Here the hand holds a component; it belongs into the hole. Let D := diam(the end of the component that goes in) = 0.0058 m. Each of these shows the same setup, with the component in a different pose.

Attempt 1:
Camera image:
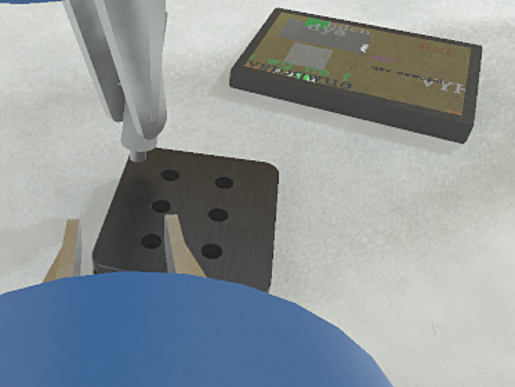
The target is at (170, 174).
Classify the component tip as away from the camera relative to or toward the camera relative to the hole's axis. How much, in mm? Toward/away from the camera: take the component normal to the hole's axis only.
2.0 mm away

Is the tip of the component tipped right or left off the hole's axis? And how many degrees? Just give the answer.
3° left

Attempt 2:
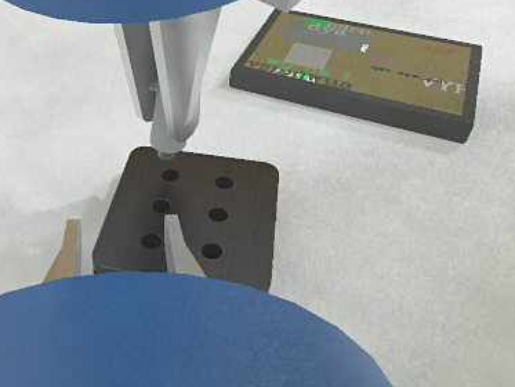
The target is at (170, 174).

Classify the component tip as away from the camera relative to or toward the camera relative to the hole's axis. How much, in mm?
1.1 mm away

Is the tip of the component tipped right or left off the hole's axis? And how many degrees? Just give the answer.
4° left

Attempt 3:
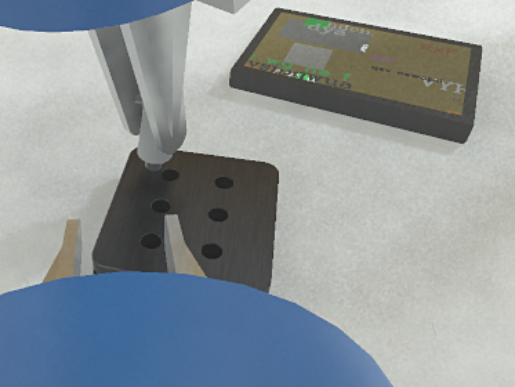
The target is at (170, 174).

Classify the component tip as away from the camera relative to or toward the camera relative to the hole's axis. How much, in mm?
4.2 mm away

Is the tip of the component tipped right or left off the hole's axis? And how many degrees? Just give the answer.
4° left

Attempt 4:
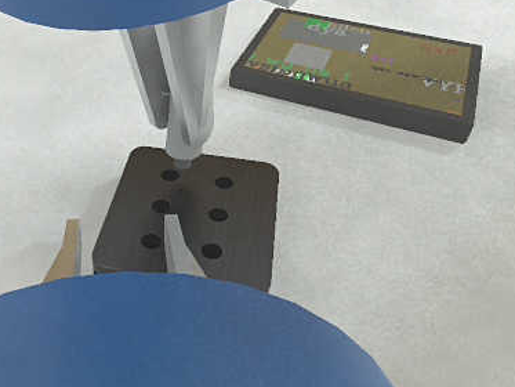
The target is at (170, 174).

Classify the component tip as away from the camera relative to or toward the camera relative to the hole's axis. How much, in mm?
1.6 mm toward

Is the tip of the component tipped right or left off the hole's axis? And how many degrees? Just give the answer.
0°

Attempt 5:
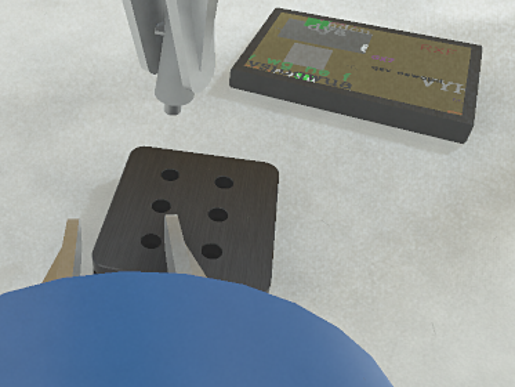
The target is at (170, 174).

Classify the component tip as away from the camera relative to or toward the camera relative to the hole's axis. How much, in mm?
0.2 mm toward

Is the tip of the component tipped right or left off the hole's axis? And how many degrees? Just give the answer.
4° left
